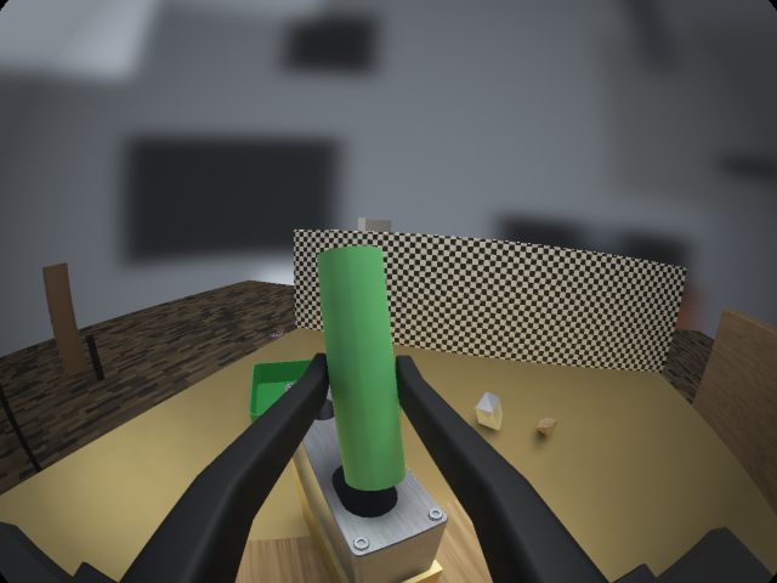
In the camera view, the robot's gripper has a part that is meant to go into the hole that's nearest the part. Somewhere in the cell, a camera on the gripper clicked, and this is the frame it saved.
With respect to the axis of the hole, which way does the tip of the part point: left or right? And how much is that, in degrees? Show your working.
Tip at (375,468)
50 mm back along its center line: (361,365)
If it were straight, that would be at (377,377)
The difference has a component of 16.6 px left
At about 2.49 px/mm, that's 16.6 / 2.49 = 6.7 mm
Its top leans asin(6.7 / 50) = 8° that way, so its tip points right
Answer: 8° right
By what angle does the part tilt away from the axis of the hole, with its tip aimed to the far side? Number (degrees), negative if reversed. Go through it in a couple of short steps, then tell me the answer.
If it were straight, the part would be seen about 43° from end-on
It's seen about 61° from end-on
Its top leans 61 - 43 = 18° to the far side, so its tip points to the near side
Answer: -18
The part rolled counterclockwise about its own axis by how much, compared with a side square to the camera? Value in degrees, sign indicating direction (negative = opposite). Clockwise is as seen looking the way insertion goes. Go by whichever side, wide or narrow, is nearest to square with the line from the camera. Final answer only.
-3
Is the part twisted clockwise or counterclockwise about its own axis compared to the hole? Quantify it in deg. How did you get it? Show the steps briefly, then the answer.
Across its tip, its midline runs from (345,471) to (404,465)
Matched to the hole, that would run from (347,476) to (401,460)
So it's rolled about 23° clockwise
Answer: 23° clockwise
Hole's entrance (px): (363,487)
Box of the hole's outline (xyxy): [331, 461, 397, 517]
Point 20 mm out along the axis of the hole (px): (363,460)
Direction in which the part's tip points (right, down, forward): [0.11, 0.99, -0.08]
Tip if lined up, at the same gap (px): (363,469)
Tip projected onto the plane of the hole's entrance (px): (374,486)
